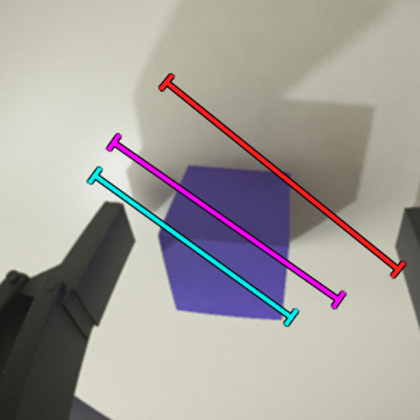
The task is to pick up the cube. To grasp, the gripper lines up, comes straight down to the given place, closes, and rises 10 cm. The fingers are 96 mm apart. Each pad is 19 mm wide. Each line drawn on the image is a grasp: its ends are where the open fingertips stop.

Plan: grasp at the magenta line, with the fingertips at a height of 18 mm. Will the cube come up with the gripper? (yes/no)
yes
